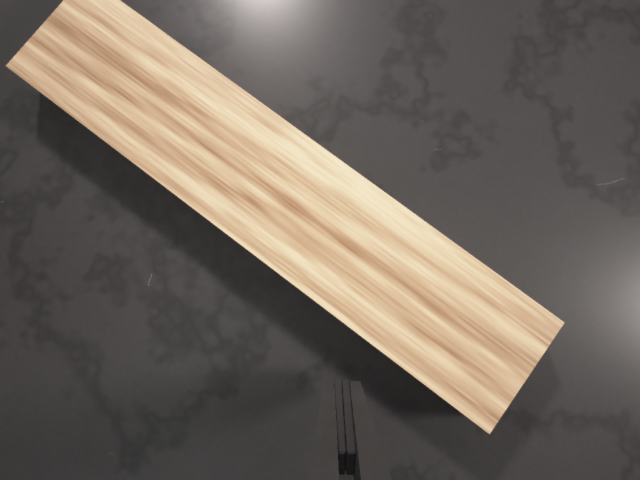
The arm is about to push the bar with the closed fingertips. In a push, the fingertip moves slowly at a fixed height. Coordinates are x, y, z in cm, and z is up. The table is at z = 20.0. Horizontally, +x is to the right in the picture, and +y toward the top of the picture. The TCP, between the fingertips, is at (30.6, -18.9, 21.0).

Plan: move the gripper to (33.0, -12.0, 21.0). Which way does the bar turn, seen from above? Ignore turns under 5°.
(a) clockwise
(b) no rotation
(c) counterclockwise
c

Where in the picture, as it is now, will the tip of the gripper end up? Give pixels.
(409, 185)

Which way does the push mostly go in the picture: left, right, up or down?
up

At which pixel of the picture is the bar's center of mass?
(276, 194)

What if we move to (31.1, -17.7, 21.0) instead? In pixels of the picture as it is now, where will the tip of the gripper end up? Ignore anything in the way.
(356, 351)

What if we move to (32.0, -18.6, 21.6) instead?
(389, 384)

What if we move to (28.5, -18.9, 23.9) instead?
(263, 423)
